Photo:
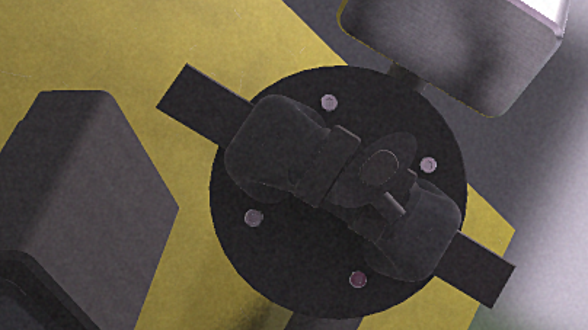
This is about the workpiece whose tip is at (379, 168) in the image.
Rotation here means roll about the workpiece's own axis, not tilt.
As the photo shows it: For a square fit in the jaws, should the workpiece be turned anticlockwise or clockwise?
anticlockwise

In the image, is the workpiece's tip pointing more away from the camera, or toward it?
toward

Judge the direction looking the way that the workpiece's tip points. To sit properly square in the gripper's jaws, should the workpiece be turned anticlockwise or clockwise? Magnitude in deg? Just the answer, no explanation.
clockwise, 15°
